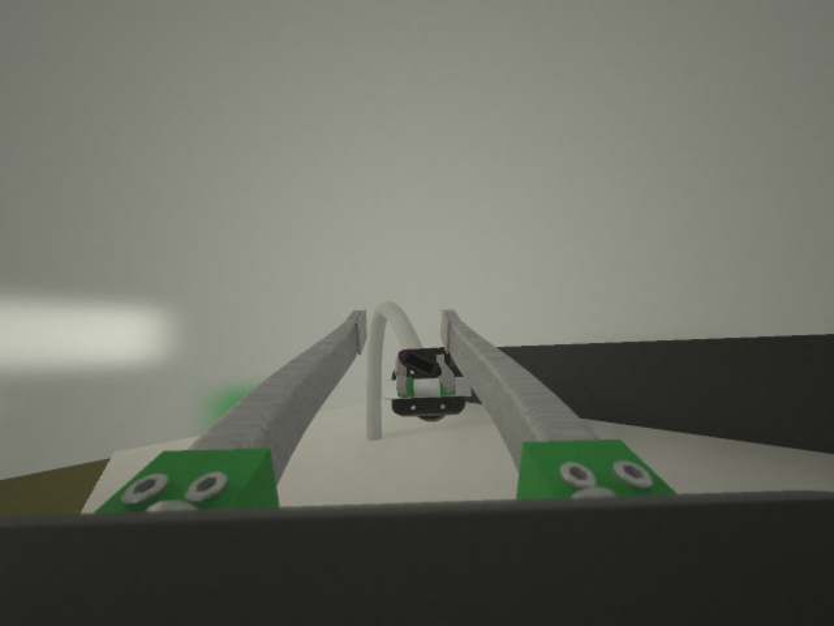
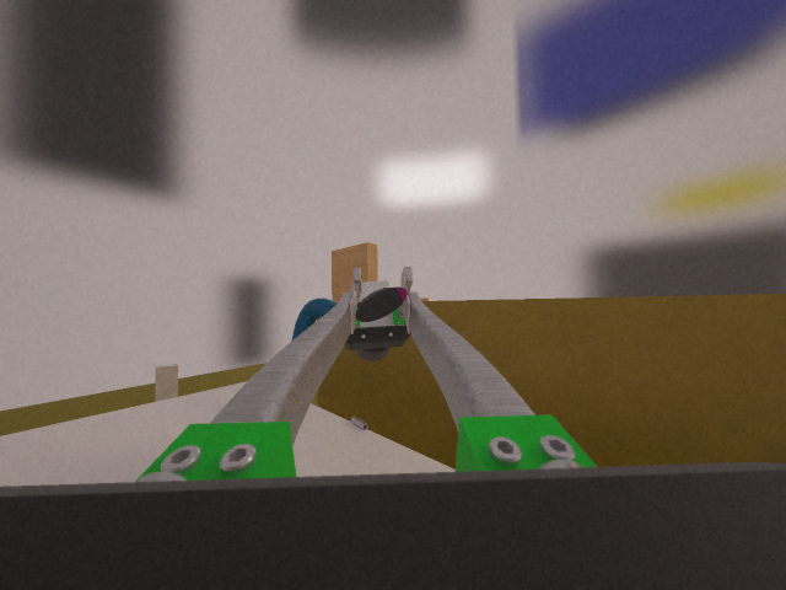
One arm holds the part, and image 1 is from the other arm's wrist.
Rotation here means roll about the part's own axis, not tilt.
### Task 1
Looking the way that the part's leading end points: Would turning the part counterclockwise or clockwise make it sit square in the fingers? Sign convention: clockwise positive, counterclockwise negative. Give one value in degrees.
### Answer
28
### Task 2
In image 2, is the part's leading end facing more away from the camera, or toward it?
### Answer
away
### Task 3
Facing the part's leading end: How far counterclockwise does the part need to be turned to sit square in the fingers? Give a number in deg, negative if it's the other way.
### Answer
28
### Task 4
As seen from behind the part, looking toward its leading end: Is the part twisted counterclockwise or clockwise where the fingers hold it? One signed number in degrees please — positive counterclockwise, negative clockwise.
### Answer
28
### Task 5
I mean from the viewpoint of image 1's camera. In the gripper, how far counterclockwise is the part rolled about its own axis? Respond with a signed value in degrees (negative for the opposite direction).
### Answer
-28
